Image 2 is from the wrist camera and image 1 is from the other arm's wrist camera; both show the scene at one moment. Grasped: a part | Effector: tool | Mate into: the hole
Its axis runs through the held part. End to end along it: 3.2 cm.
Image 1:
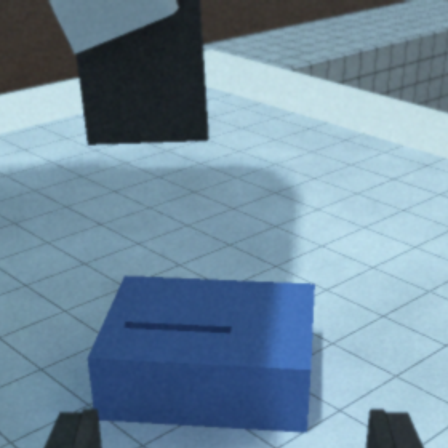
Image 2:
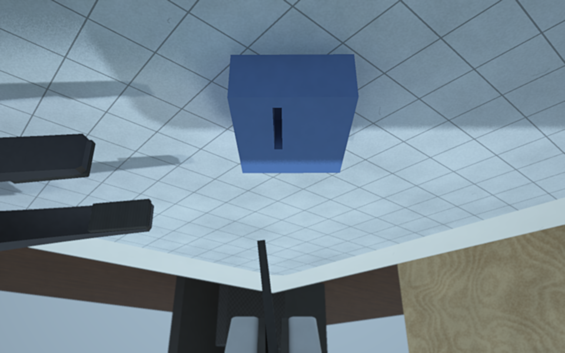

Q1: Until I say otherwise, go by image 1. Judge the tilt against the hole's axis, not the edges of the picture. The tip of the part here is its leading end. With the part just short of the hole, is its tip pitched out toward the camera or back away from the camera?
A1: Out toward the camera
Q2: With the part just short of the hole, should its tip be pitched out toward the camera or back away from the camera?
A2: Back away from the camera
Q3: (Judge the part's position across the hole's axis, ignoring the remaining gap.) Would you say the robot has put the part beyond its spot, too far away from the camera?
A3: No
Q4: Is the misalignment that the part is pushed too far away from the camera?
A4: No
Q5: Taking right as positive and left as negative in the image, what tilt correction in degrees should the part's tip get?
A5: -2°
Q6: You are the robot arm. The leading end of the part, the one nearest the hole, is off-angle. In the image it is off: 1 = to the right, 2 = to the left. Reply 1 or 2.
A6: 1
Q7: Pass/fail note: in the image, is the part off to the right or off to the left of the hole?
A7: Off to the left
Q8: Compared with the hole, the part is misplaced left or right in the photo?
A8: Left
